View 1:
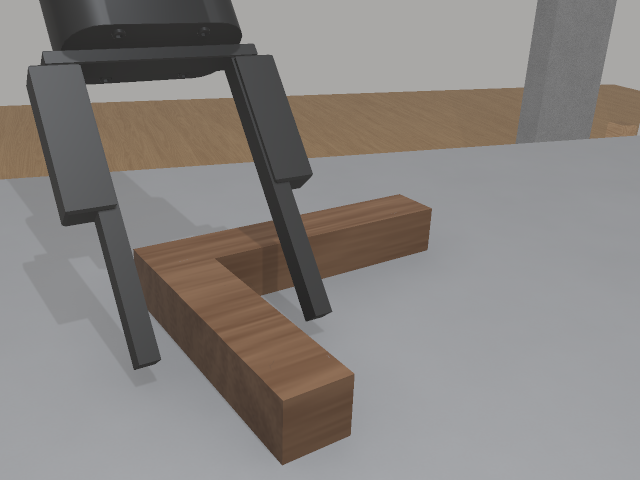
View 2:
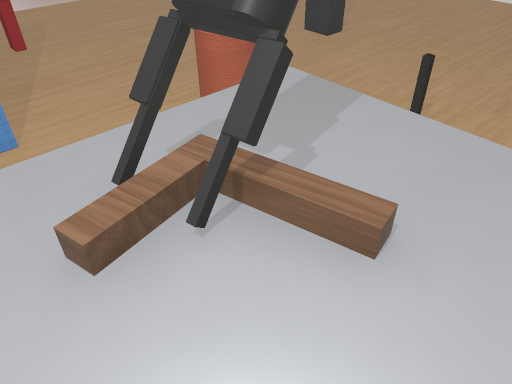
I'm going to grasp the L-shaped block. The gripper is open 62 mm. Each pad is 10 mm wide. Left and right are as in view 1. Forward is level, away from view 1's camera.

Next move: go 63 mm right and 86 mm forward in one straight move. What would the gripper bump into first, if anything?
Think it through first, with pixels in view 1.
Path of the gripper's tip: (239, 339) to (387, 250)
Height above the table: 8 mm to 8 mm
After 16 mm, a finger hits the L-shaped block at (170, 285).
Answer: The L-shaped block
